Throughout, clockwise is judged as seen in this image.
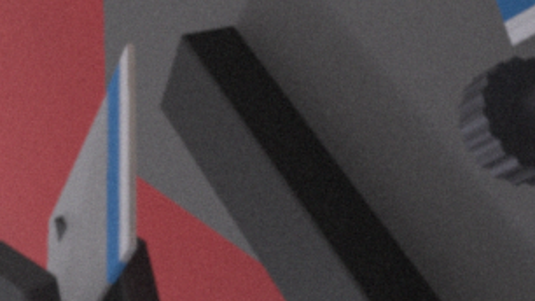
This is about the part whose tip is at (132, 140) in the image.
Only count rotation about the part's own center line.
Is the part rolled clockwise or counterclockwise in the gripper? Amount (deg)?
clockwise, 29.3 degrees
